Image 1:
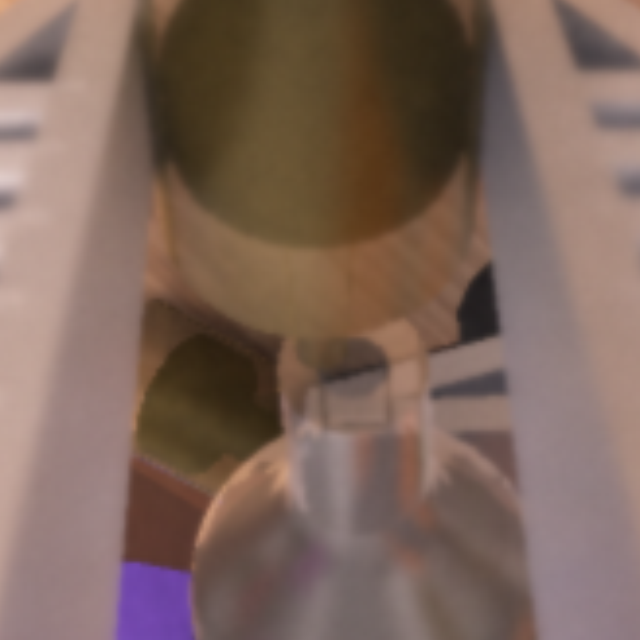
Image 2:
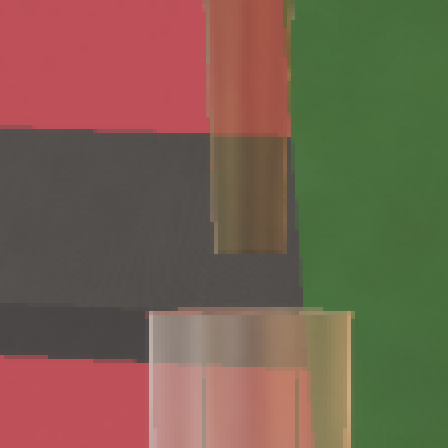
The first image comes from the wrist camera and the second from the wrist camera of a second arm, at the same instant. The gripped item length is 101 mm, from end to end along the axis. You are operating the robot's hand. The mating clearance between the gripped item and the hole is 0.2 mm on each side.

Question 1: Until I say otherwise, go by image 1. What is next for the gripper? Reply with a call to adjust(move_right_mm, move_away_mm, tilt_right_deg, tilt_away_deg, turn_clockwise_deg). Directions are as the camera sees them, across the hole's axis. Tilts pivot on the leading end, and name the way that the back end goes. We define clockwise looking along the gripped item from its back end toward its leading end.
adjust(1.9, 0.0, -2, 0, 0)
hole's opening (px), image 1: [353, 367]
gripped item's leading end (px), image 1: [320, 347]
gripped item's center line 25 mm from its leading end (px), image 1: [315, 90]
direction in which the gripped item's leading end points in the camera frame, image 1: [0.01, 0.63, 0.78]
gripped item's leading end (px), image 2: [248, 253]
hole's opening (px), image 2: [250, 312]
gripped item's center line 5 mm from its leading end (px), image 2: [248, 137]
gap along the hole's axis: 3 mm
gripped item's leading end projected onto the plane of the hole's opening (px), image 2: [248, 310]
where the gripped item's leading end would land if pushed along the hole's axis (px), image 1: [322, 369]
